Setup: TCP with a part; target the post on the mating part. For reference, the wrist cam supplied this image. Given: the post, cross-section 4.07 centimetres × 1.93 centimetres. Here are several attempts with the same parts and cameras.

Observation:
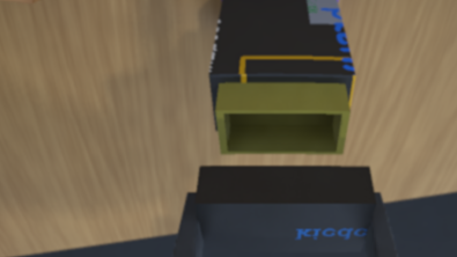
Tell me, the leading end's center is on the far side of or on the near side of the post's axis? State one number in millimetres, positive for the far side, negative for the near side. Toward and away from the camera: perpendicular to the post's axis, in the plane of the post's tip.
0.0
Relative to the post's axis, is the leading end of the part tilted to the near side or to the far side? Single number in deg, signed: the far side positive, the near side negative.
0
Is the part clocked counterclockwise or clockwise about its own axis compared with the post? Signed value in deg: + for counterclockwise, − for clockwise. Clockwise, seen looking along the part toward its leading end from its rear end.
0
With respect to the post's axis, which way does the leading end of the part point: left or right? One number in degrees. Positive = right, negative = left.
0
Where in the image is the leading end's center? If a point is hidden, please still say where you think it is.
(284, 192)
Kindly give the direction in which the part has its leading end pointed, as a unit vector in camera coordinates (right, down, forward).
[0.00, -0.81, 0.58]

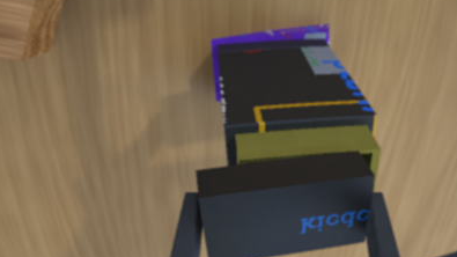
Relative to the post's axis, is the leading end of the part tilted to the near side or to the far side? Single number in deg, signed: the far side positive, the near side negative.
1
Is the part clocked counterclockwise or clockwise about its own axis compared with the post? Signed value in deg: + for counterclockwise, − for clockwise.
0
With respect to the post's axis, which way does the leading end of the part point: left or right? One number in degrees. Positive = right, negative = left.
-4
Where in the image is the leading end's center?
(279, 193)
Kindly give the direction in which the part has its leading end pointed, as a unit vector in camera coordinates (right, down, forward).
[-0.19, -0.62, 0.76]

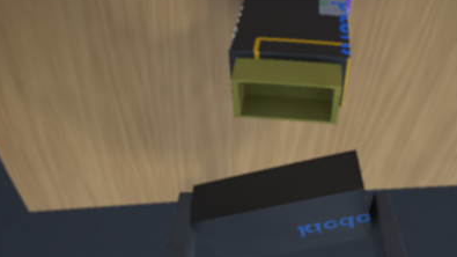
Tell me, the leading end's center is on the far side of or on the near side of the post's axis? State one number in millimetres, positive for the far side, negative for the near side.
-12.8
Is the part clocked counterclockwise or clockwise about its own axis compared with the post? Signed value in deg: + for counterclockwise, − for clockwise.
17
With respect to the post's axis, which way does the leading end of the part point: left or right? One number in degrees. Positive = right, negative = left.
-7
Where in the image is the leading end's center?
(283, 192)
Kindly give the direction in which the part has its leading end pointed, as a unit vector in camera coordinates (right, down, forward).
[-0.03, -0.83, 0.56]

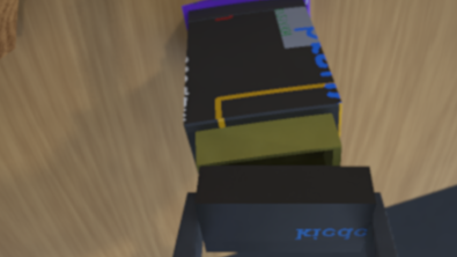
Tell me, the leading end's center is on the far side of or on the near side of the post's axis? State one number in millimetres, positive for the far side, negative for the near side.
-0.4
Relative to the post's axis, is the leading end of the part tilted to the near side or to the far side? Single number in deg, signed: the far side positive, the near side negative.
0
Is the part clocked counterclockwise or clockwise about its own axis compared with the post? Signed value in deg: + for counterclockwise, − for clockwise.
-4
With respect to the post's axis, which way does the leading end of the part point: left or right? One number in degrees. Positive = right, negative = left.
7
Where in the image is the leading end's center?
(284, 192)
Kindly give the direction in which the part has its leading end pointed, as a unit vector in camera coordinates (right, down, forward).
[0.00, -0.81, 0.58]

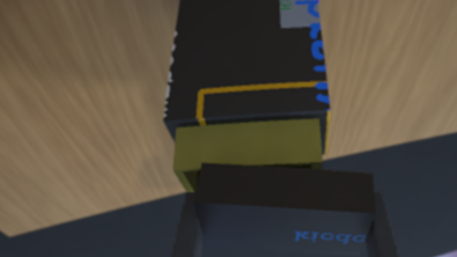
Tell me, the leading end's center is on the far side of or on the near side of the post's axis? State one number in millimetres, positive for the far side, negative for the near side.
-1.4
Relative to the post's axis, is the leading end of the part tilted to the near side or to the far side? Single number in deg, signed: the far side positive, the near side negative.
11
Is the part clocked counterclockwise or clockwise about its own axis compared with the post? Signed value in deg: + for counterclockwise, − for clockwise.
-4
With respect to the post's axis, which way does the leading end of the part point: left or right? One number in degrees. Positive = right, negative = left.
5
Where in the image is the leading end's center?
(285, 192)
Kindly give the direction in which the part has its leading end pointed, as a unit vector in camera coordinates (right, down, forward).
[0.08, -0.85, 0.53]

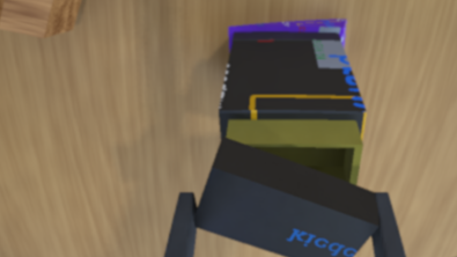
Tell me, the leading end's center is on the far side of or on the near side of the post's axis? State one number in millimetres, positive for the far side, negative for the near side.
-1.7
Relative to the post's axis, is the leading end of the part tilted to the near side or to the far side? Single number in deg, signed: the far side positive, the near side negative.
-2
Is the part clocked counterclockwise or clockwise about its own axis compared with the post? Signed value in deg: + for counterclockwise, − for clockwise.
-20
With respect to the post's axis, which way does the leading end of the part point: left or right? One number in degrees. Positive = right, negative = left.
7
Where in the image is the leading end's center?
(287, 193)
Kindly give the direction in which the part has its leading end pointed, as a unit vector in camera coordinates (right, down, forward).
[0.12, -0.72, 0.69]

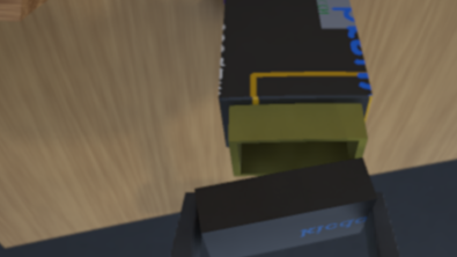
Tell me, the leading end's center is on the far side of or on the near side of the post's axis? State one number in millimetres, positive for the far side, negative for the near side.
-5.4
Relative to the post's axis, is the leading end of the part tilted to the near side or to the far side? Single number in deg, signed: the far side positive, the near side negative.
-4
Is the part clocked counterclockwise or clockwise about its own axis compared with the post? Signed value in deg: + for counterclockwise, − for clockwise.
-1
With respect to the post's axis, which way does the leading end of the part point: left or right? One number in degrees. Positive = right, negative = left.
-11
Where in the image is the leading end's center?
(279, 191)
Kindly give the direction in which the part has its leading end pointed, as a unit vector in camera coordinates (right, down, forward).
[-0.21, -0.89, 0.40]
